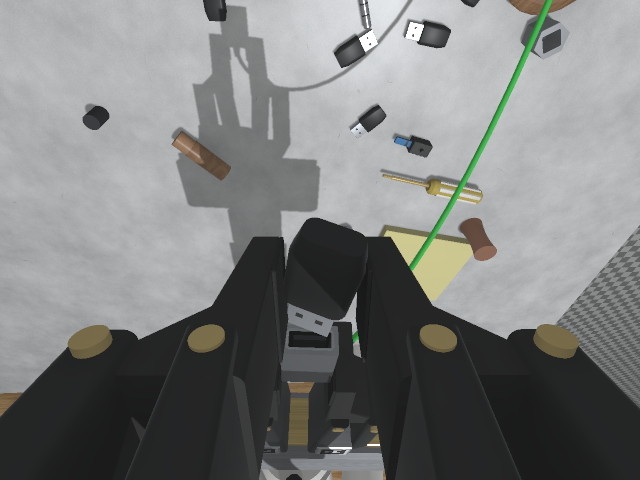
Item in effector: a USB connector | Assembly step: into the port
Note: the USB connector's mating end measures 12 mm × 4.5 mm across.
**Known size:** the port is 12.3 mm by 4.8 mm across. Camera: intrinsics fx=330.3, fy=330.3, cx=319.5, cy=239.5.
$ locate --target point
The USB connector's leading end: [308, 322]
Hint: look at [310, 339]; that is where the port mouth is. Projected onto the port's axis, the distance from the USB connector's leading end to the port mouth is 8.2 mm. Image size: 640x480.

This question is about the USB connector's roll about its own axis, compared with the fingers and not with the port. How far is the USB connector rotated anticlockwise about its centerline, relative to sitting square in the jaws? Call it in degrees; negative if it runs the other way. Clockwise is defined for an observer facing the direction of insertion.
-18
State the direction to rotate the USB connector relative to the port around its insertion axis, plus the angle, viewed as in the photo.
counterclockwise, 18°
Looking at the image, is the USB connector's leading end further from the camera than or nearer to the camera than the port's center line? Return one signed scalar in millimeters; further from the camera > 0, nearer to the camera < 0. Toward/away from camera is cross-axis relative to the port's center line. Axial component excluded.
1
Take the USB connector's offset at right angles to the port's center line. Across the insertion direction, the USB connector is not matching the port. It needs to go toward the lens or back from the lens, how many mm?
Toward the lens, 1 mm.
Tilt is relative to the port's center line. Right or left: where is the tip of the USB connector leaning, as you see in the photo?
left
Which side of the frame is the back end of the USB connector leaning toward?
Right
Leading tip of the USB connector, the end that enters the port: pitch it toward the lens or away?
Away
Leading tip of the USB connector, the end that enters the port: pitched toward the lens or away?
Toward the lens
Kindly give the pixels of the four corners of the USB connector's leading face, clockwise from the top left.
[290, 307], [331, 323], [327, 337], [284, 321]
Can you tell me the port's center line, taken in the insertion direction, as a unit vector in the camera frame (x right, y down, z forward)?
[-0.08, 0.65, 0.76]
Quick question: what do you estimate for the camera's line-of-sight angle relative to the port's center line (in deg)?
24
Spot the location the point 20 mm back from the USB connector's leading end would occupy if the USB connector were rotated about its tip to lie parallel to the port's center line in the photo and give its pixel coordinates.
[313, 281]
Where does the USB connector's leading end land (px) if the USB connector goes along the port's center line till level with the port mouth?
[307, 335]
